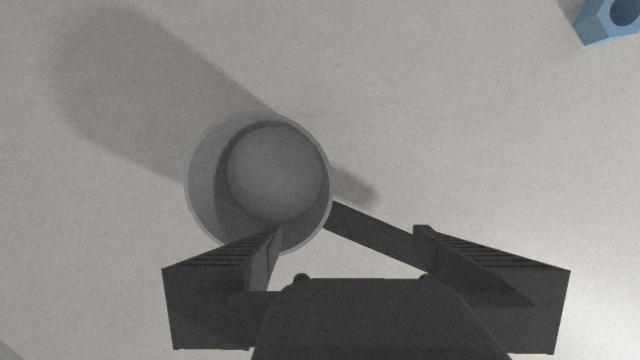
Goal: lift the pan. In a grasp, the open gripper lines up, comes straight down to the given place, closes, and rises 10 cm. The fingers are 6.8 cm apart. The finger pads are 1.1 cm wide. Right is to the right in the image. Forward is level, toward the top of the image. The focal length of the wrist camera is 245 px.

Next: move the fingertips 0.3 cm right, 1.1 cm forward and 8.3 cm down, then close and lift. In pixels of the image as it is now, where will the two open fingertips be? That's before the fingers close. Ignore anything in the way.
[302, 183] and [383, 183]

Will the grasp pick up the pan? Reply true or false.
true
